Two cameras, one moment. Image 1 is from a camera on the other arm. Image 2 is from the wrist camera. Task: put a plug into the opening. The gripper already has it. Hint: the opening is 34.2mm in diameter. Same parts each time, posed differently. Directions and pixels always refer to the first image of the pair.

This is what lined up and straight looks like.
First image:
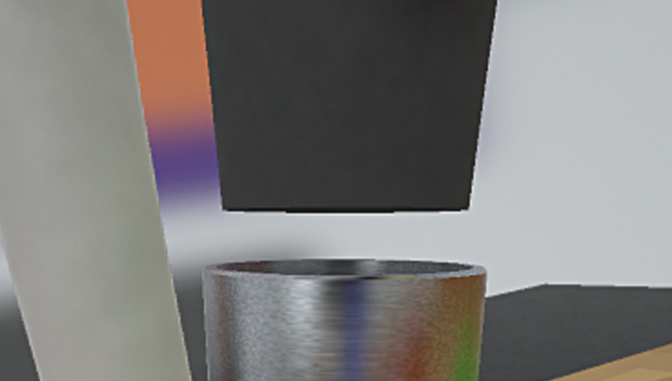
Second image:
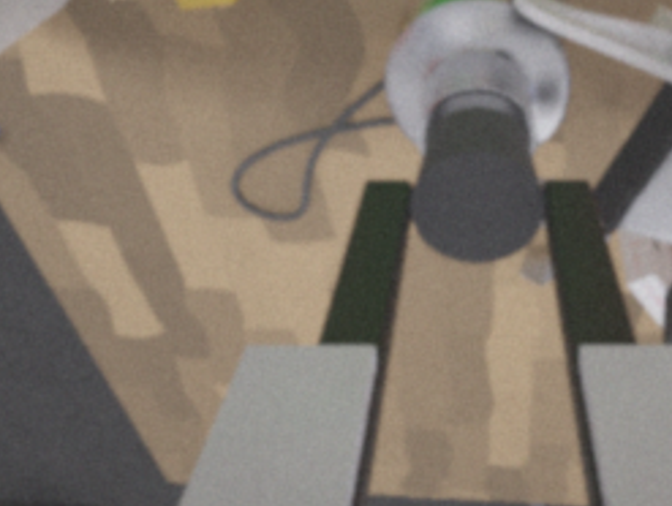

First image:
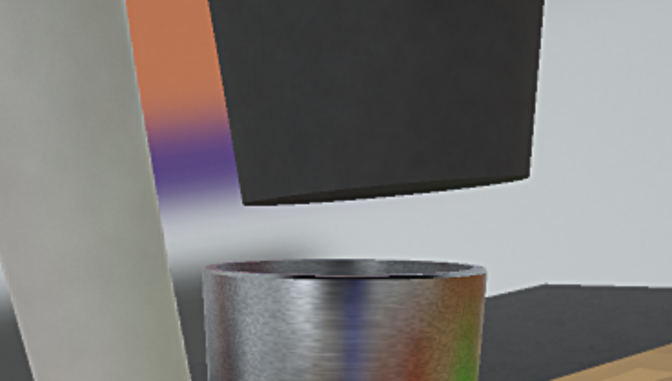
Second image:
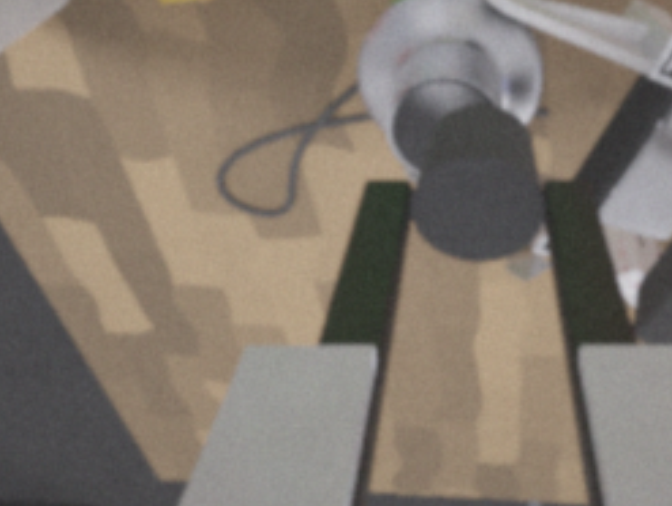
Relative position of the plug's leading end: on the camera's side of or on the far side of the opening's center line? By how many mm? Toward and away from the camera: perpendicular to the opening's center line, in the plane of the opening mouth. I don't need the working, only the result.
10 mm to the camera's side
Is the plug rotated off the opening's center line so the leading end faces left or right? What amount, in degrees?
5° right
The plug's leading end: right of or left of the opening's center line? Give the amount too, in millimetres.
4 mm right
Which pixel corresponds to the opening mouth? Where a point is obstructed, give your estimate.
(343, 265)
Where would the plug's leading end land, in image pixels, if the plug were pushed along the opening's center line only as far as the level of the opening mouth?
(379, 271)
